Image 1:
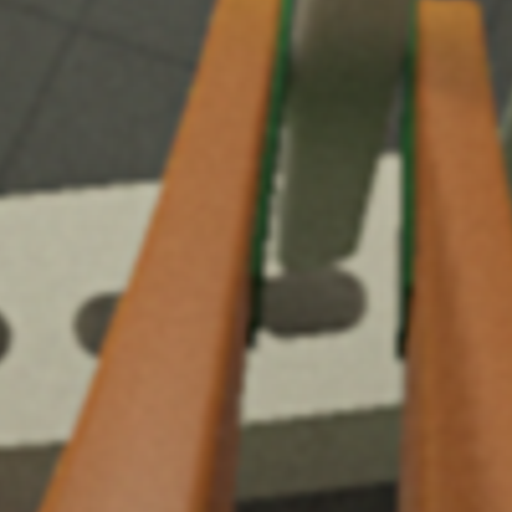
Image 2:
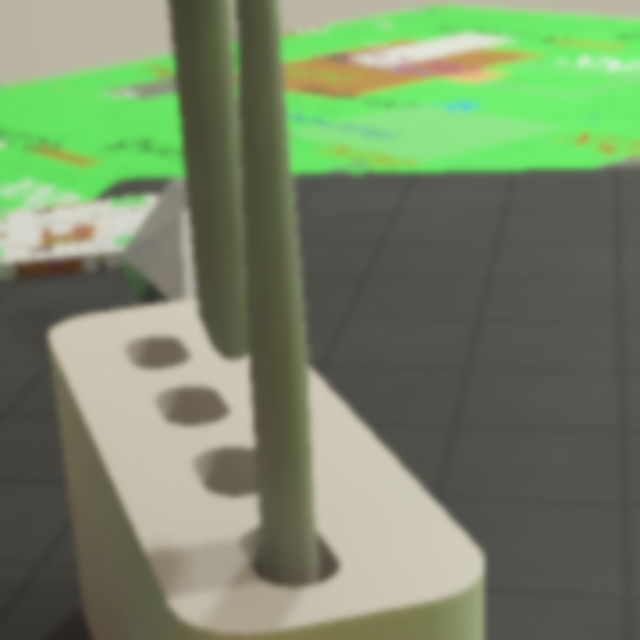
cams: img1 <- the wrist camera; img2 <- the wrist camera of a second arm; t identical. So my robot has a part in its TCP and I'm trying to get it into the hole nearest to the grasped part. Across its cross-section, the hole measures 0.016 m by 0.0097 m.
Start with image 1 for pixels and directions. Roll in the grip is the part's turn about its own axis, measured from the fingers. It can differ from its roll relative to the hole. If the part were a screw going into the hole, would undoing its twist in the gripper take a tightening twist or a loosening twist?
It would take a tightening twist of 19 degrees.

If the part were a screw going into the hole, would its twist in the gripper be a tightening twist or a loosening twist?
It would be a loosening twist of 19 degrees.

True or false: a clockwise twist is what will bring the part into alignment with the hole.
True

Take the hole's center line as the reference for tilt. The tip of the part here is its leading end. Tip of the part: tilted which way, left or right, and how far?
2° to the left

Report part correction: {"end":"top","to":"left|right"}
{"end":"top","to":"left"}

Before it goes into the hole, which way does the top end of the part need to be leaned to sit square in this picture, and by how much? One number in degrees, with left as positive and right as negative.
2°
